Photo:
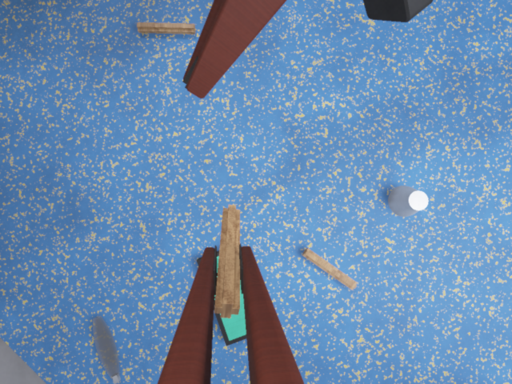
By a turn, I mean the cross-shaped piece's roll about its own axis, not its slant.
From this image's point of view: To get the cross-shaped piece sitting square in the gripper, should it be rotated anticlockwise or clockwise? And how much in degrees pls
7 deg anticlockwise
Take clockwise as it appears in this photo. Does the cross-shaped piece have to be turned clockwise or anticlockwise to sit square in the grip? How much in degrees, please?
7 deg anticlockwise
